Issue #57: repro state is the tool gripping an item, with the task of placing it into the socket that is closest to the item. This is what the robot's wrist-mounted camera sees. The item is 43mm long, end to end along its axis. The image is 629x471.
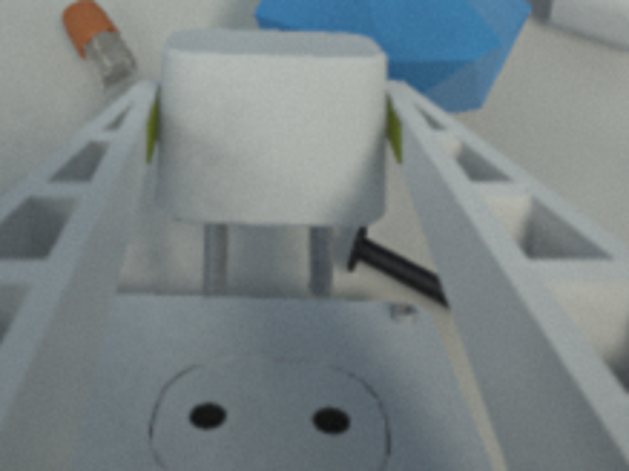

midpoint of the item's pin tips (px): (267, 290)
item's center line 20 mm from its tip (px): (270, 172)
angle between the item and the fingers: 98 degrees
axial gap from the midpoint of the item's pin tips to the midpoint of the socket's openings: 11 mm
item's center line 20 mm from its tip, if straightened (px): (267, 169)
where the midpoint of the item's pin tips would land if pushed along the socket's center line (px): (267, 356)
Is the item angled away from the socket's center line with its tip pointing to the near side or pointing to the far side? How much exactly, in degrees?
far side, 3 degrees
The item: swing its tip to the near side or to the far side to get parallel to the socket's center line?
near side
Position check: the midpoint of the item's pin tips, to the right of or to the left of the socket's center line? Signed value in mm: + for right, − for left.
0
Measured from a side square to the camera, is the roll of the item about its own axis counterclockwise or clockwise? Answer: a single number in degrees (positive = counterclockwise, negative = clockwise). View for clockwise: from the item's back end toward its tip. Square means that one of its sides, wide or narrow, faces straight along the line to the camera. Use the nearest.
2
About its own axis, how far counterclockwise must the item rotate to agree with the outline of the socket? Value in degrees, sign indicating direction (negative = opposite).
-2
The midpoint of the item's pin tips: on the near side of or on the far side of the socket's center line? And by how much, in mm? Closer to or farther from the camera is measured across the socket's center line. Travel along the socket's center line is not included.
far side, 15 mm
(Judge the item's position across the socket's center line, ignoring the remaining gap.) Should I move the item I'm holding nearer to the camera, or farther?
I should move it nearer.
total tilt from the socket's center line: 3 degrees
